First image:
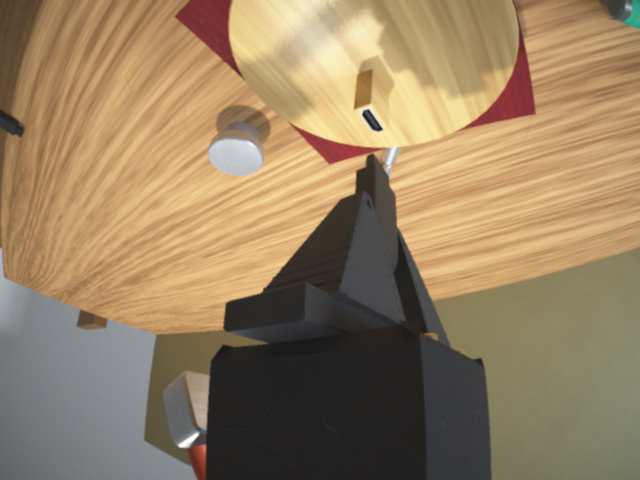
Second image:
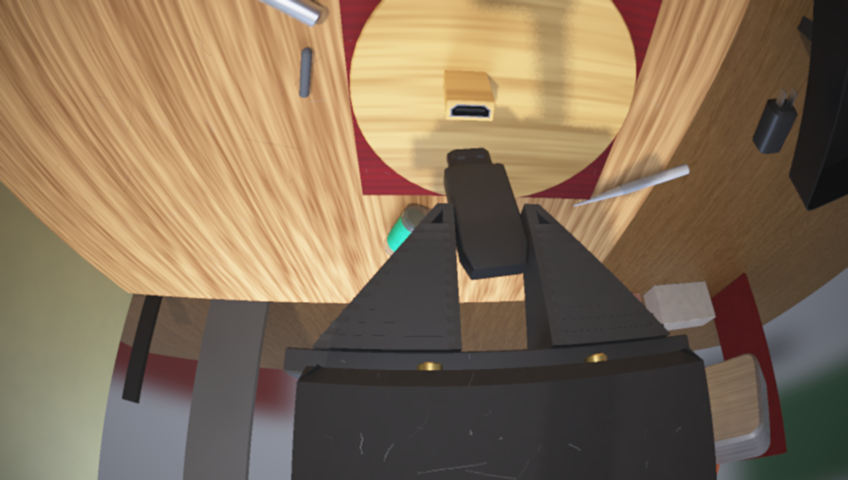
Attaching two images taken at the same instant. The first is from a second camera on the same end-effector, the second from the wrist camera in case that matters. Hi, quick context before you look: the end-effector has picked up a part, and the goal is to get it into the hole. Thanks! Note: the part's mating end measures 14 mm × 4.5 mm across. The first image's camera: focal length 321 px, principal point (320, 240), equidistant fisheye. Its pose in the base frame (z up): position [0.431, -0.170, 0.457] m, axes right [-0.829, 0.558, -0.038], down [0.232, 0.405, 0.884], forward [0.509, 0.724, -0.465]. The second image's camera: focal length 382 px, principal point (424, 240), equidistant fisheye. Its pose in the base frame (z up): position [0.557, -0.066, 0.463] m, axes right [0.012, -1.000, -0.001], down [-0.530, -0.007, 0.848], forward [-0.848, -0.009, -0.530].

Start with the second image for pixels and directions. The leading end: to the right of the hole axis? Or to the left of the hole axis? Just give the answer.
left

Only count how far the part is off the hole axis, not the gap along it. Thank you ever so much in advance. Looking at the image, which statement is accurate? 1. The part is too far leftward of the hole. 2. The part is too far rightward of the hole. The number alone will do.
1

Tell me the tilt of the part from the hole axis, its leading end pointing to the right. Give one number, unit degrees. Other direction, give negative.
-6

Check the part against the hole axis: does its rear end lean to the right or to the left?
right

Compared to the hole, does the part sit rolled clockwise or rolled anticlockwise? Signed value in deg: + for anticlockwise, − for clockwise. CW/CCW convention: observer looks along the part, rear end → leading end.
1
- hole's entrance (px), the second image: (470, 110)
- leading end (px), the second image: (467, 152)
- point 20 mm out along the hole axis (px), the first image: (369, 156)
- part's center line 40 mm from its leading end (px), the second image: (495, 258)

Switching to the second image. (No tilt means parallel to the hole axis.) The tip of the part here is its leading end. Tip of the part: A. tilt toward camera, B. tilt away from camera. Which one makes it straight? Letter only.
B

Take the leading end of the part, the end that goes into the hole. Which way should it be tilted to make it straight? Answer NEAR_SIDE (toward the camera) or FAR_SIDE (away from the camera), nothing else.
FAR_SIDE
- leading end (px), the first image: (376, 166)

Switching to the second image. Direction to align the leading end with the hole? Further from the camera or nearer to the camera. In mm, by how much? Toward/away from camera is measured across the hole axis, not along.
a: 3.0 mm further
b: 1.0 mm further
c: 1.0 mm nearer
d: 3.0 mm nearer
c
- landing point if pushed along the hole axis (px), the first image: (378, 124)
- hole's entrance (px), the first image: (371, 121)
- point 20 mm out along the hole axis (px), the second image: (476, 142)
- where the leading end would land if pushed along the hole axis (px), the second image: (462, 114)
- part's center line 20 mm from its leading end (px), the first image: (376, 205)
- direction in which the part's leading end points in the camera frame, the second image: [-0.12, -0.84, 0.52]
